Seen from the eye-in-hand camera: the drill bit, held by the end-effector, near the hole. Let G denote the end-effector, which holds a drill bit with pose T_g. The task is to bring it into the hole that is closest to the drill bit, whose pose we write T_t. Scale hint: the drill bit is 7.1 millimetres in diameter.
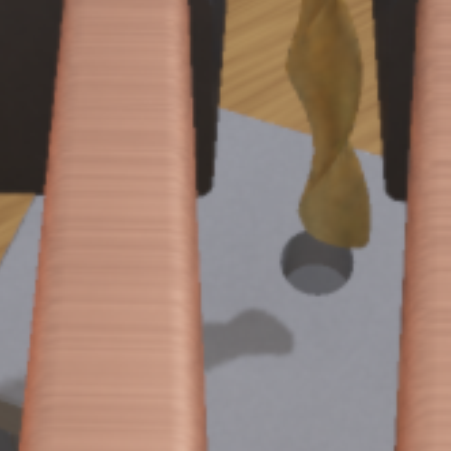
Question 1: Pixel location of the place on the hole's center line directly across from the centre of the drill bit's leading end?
[319, 211]

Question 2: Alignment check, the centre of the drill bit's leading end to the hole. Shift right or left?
Left

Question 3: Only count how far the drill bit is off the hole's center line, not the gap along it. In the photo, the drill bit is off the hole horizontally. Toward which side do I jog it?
The left side

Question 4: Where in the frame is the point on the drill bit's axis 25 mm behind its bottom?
[321, 29]

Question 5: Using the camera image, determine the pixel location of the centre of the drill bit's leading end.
[335, 233]

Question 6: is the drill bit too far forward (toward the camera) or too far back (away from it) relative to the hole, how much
too far forward, 2 mm

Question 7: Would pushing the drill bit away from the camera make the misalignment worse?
No

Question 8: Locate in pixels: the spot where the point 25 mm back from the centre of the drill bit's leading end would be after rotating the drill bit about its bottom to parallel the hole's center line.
[344, 81]

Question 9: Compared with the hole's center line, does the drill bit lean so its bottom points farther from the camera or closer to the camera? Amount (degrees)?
Closer, 15°

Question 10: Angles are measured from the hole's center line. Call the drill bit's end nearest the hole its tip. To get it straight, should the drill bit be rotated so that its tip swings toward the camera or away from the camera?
Away from the camera

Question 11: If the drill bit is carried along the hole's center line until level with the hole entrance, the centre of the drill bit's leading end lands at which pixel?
[333, 283]

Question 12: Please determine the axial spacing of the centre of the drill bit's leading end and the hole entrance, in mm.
10 mm

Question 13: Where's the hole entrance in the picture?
[317, 261]

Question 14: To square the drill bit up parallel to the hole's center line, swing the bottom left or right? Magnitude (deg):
Left, 5°

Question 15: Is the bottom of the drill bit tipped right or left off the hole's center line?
Right
